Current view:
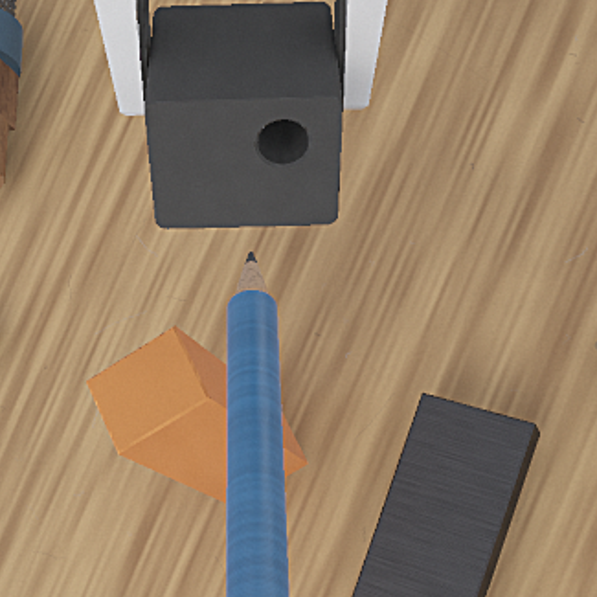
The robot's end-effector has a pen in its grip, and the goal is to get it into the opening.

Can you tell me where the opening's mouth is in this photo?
(283, 143)
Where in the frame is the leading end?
(251, 253)
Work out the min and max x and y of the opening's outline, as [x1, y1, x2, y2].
[257, 121, 308, 165]
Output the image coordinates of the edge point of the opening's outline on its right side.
(309, 142)
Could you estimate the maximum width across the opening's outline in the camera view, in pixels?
51 px
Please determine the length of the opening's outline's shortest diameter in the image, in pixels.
44 px
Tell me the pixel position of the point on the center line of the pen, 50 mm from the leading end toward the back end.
(255, 473)
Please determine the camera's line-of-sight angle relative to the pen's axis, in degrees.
38°
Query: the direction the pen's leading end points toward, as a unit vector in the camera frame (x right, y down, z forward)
[0.00, -0.75, 0.66]
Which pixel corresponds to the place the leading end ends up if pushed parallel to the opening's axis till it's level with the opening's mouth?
(249, 187)
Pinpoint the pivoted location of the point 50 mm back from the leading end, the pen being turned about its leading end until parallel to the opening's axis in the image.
(255, 472)
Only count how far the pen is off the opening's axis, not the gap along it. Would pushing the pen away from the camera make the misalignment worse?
Yes
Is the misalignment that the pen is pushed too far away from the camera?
Yes
